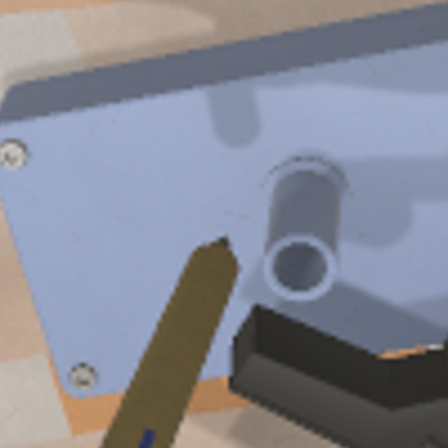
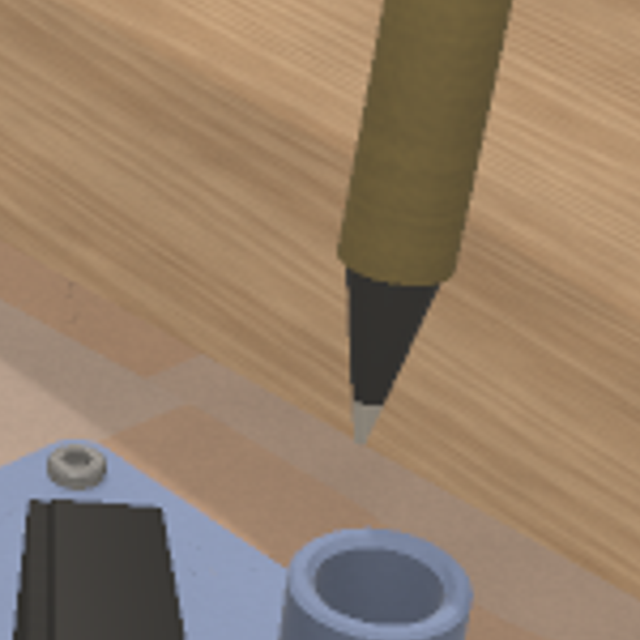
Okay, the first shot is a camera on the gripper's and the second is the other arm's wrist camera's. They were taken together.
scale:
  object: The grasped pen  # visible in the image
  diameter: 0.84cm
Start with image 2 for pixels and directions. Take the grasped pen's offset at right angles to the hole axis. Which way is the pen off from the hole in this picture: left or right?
left
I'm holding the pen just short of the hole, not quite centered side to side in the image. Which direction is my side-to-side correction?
Rightward.
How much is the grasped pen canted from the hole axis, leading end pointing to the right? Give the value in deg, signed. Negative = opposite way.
-3
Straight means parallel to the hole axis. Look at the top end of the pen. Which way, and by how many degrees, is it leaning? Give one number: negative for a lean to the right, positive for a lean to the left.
-3°
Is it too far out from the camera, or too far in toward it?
Too far out from the camera, 14 mm.
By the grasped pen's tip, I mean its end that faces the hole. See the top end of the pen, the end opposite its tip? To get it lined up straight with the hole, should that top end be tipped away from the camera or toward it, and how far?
Toward the camera, 7 degrees.
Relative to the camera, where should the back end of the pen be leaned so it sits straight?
Toward the camera
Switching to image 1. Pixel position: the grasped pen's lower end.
(226, 237)
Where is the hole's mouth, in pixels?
(299, 269)
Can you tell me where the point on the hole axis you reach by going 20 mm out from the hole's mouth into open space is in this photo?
(295, 327)
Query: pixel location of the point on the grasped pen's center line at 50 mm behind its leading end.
(174, 357)
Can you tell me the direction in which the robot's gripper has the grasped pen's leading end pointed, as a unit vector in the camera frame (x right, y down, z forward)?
[0.15, -0.50, 0.85]
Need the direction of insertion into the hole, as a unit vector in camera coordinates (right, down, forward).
[0.08, -0.60, 0.79]
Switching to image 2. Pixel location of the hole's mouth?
(380, 579)
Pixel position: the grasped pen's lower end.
(359, 442)
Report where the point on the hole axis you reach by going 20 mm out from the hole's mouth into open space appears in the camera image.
(419, 332)
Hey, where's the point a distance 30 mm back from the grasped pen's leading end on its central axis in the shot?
(438, 49)
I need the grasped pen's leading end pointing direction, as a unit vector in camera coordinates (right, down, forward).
[-0.11, 0.86, 0.50]
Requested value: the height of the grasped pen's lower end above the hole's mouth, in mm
2 mm
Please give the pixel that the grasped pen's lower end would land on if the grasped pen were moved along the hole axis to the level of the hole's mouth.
(356, 463)
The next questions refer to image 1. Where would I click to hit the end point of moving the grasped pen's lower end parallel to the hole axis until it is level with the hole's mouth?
(227, 232)
